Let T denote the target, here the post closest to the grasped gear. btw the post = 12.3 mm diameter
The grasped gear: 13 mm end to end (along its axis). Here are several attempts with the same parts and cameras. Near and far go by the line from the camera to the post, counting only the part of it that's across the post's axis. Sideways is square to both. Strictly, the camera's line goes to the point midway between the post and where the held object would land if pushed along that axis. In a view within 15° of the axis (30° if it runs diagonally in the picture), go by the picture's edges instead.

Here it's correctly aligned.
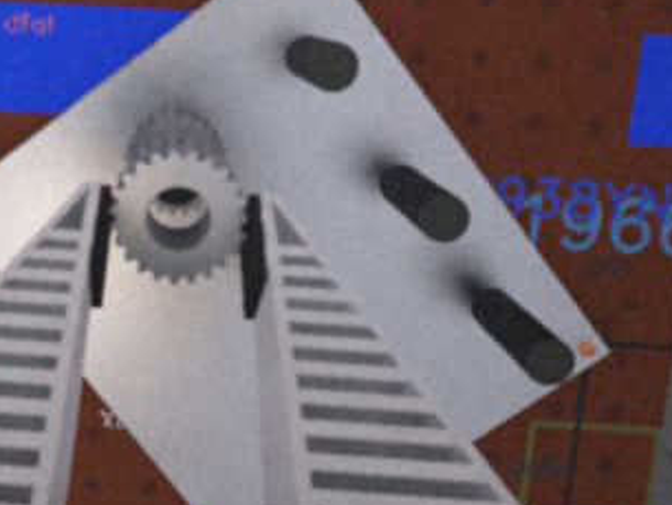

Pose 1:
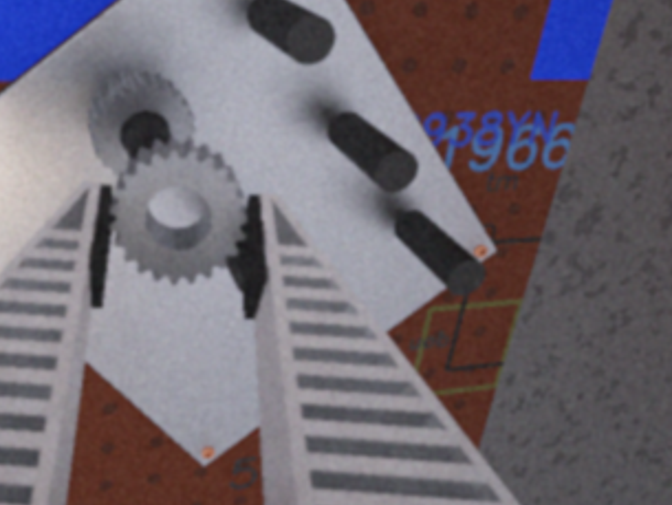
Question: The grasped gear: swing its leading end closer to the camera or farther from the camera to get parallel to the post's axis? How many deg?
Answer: 16° closer
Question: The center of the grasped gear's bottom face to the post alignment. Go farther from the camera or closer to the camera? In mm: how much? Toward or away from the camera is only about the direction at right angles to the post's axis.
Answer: 4.1 mm closer
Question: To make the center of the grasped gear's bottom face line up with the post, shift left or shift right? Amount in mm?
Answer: 0.7 mm left
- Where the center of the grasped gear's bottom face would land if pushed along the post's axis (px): [165, 172]

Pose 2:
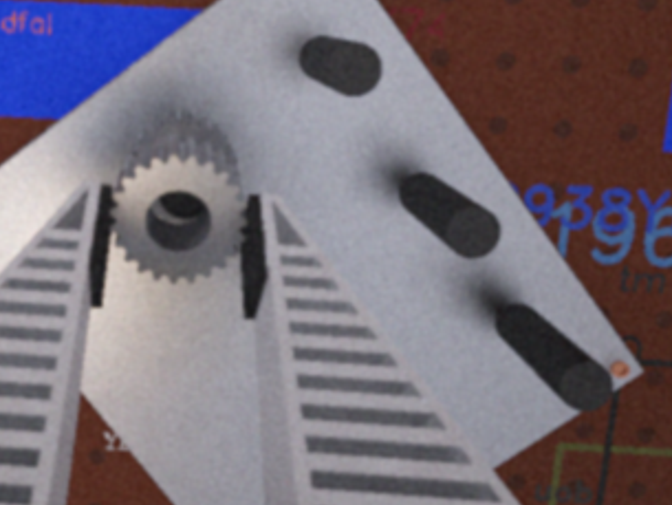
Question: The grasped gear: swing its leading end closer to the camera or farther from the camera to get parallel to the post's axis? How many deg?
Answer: 5° farther
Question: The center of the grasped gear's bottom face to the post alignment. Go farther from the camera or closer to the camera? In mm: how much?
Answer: 0.4 mm farther
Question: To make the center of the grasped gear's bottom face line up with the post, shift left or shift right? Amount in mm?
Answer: 1.7 mm right
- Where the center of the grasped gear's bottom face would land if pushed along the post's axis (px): [177, 192]
